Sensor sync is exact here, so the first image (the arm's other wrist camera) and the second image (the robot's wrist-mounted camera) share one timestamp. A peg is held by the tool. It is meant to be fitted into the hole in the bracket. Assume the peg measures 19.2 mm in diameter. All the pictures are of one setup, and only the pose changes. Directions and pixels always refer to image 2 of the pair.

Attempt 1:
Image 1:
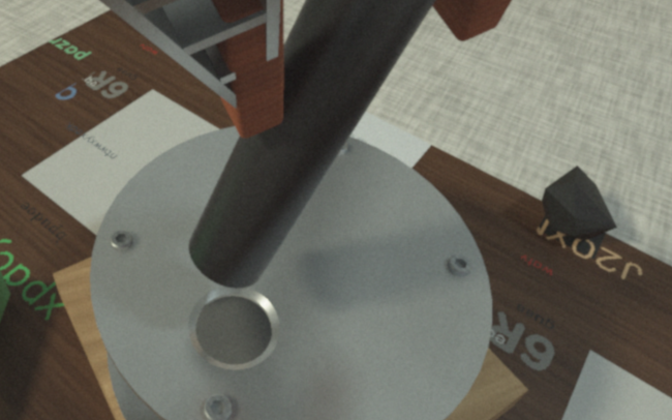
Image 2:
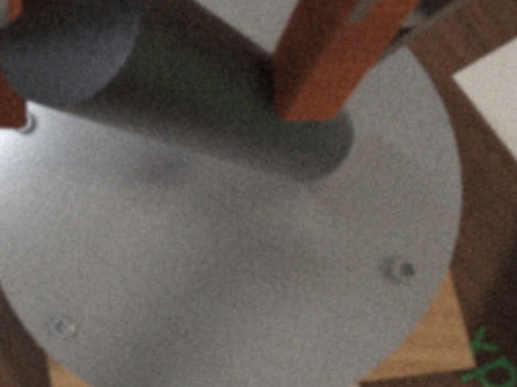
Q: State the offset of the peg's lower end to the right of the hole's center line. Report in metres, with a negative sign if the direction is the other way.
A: 0.000

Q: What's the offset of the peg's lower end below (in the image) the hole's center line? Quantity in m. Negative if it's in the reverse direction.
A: +0.007

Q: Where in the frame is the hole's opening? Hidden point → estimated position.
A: x=294, y=120

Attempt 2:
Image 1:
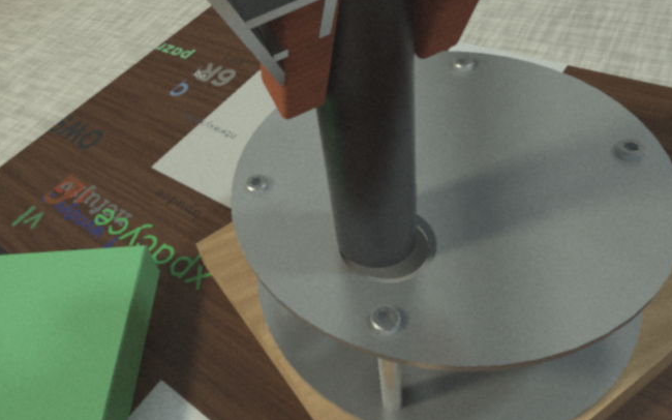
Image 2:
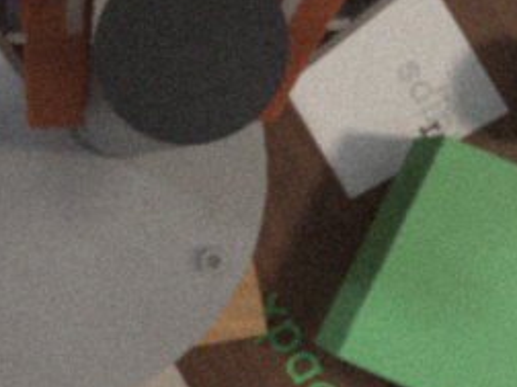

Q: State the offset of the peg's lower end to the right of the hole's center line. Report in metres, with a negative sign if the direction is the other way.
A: +0.002

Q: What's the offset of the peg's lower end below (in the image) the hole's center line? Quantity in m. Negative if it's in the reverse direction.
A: +0.002

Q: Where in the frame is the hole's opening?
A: x=114, y=106

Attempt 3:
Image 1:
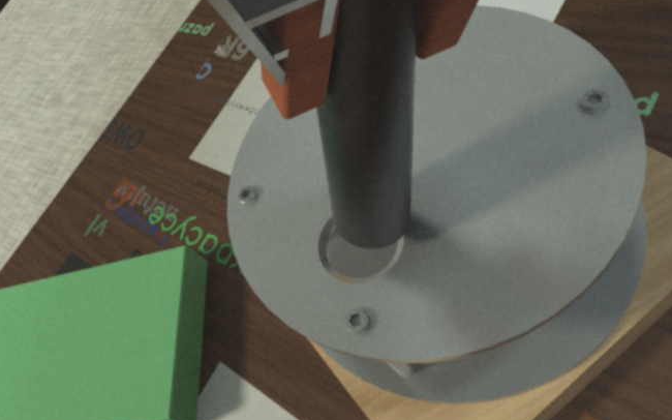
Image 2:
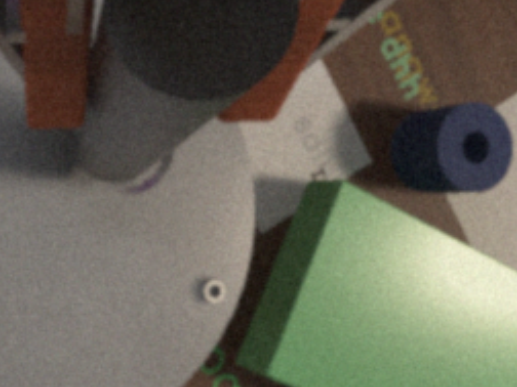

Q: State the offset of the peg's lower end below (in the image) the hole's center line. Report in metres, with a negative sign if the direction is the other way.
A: -0.001

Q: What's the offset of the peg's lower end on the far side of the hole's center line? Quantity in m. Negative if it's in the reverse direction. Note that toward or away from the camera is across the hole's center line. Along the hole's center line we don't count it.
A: -0.006

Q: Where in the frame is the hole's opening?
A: x=128, y=144

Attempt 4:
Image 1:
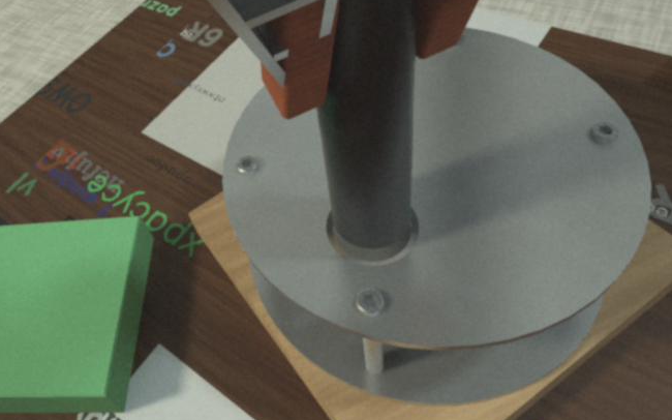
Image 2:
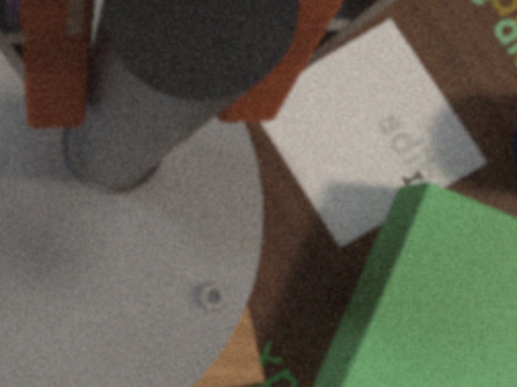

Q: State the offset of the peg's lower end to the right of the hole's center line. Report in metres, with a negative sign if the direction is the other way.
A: 0.000

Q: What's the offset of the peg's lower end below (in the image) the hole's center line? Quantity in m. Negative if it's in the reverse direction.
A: 0.000

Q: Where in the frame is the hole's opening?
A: x=112, y=143

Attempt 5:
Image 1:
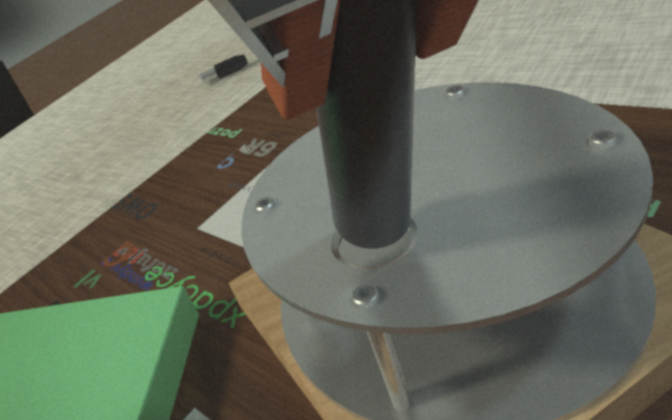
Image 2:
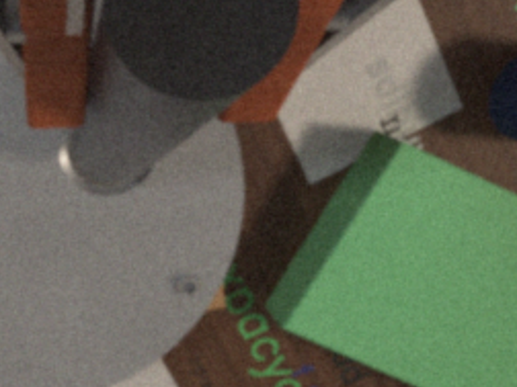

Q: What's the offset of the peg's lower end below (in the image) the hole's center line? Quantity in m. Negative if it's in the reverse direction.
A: -0.004

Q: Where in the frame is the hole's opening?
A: x=108, y=148

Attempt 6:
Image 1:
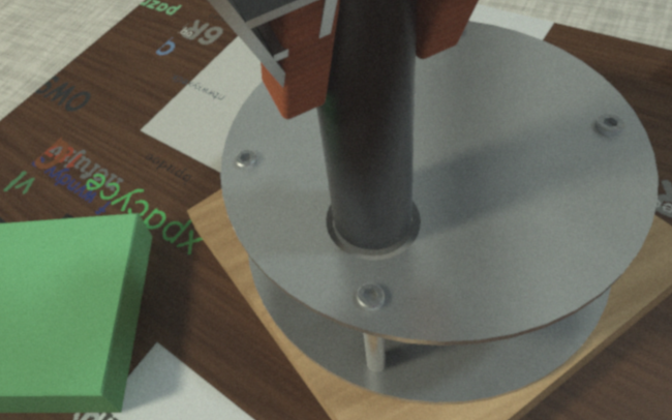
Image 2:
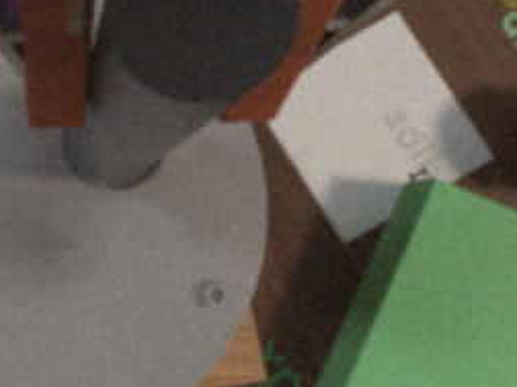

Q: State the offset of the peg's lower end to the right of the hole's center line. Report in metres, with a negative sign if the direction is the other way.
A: 0.000

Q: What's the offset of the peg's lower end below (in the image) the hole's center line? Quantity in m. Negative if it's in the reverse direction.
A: 0.000

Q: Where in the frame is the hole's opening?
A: x=114, y=139
